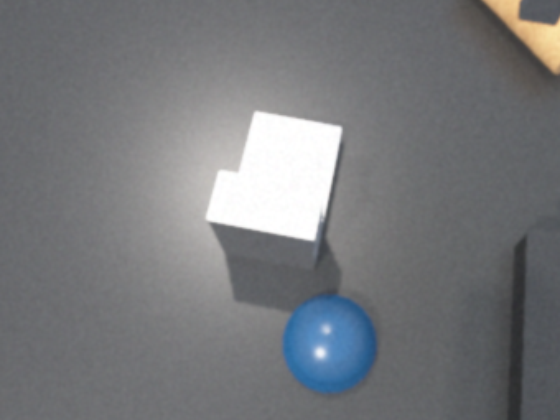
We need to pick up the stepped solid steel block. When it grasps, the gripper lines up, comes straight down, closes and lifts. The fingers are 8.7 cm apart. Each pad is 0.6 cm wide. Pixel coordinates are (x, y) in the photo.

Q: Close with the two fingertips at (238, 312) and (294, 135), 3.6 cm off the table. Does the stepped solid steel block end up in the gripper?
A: Yes.
